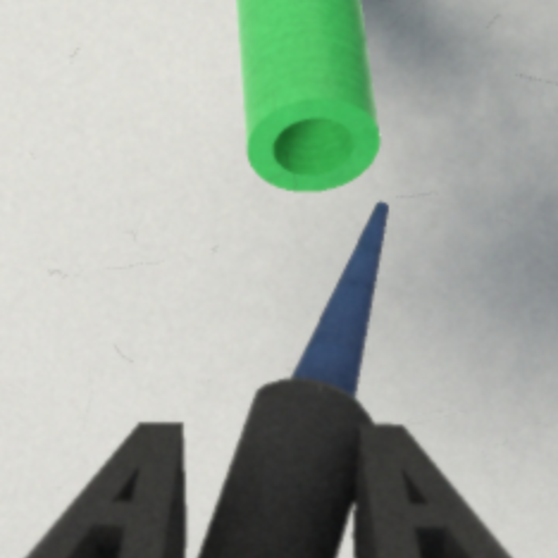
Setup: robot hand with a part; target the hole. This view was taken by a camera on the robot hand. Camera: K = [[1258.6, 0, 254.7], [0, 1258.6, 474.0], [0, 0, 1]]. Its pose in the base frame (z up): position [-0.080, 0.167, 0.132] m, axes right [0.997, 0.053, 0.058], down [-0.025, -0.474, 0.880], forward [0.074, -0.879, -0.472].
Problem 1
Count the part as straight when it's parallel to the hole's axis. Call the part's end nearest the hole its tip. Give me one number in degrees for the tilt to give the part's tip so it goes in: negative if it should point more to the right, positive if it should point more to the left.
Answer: +20.3°

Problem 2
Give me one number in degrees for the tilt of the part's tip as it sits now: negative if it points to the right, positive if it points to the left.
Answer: -20.3°

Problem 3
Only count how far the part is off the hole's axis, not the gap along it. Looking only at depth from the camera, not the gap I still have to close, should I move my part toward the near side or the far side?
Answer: Toward the near side.

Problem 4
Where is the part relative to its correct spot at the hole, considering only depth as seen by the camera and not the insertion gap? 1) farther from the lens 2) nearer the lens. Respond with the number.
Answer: 1

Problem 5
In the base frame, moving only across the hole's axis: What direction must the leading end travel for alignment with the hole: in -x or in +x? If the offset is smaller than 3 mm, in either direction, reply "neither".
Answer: -x

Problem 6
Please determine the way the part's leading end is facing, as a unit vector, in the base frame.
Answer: [0.35, 0.05, -0.94]

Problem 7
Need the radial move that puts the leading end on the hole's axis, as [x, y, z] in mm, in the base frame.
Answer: [-7.5, 5.1, 0.0]

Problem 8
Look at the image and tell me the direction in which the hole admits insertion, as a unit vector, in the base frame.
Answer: [0.00, 0.00, -1.00]

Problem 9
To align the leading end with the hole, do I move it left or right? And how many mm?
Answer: left, 6 mm

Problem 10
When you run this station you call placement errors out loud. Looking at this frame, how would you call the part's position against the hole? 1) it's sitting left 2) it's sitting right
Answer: 2

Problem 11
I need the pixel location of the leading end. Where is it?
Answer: (382, 206)

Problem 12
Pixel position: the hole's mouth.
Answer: (313, 147)

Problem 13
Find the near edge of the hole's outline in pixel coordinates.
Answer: (309, 118)

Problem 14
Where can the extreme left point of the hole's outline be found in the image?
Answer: (273, 153)

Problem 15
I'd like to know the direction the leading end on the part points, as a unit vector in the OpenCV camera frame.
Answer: [0.29, -0.86, 0.43]

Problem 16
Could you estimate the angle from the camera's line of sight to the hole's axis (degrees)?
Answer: 47.6°

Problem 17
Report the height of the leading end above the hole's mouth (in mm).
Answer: 3 mm

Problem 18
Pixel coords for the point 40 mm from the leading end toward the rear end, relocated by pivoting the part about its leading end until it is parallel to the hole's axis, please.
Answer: (429, 552)

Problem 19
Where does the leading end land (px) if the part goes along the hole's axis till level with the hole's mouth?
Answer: (379, 181)
